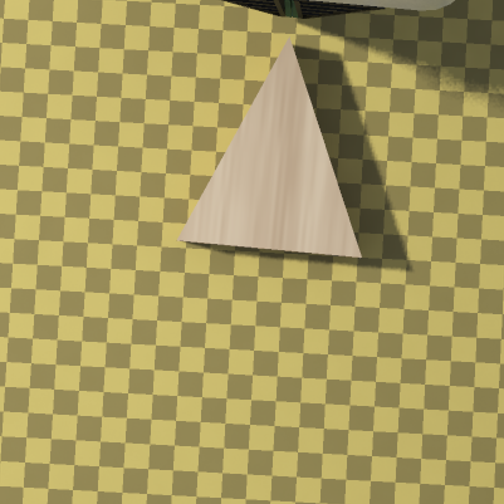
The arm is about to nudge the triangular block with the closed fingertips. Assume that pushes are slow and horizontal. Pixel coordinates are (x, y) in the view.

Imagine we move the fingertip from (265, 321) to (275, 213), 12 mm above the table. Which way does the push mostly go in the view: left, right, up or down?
up

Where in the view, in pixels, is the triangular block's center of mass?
(276, 179)

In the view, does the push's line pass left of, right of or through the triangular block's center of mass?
Through it

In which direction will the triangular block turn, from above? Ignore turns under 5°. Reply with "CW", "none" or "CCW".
none
